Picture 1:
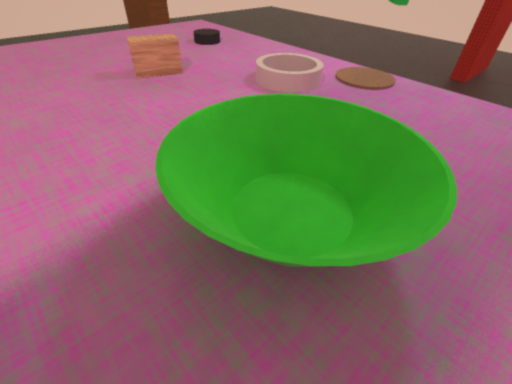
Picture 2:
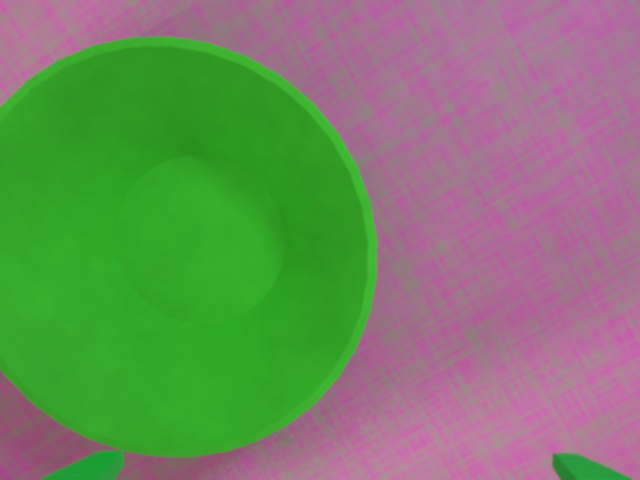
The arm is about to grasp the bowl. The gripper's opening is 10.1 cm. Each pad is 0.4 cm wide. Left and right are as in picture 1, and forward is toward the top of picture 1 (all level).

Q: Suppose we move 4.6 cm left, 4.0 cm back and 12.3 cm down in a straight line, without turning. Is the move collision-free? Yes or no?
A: No
